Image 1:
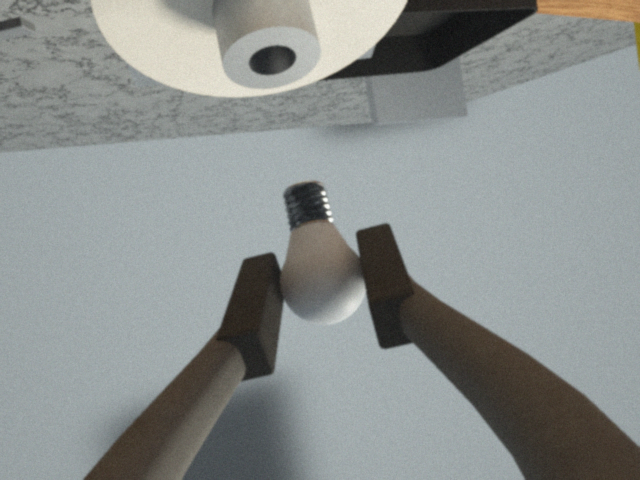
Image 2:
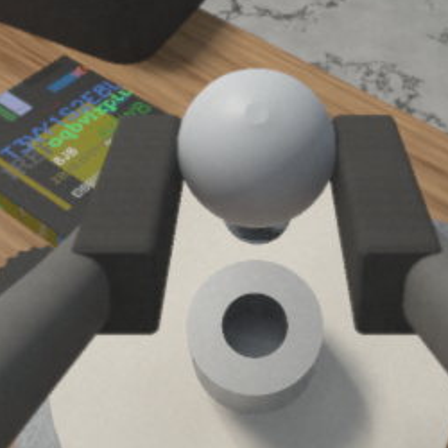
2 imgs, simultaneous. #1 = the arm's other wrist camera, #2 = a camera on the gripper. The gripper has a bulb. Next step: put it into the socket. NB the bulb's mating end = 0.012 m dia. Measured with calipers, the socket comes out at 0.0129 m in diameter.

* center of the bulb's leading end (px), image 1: (303, 189)
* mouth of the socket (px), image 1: (272, 60)
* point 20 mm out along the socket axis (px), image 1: (287, 128)
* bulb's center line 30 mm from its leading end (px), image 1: (326, 298)
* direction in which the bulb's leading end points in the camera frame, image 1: [-0.20, -0.93, 0.30]
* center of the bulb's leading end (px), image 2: (256, 211)
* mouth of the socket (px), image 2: (254, 324)
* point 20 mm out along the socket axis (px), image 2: (254, 289)
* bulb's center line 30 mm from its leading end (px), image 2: (256, 134)
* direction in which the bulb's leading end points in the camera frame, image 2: [0.00, 0.44, 0.90]
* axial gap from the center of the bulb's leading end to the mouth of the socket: 34.4 mm
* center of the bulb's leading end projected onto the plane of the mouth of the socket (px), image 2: (256, 283)
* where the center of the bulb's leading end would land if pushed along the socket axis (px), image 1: (278, 77)
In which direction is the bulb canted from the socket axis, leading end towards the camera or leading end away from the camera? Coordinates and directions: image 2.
away
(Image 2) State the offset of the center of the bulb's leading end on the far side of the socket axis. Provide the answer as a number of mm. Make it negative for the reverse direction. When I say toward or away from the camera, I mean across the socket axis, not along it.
+8.3
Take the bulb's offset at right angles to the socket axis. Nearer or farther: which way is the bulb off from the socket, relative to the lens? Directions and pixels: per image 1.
Farther
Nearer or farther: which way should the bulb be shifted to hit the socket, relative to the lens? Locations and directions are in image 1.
Nearer
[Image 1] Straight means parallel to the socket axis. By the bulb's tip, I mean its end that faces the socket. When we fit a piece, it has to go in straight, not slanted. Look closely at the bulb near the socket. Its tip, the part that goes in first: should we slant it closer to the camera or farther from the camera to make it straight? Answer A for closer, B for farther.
A
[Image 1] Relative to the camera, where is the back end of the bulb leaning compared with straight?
Toward the camera
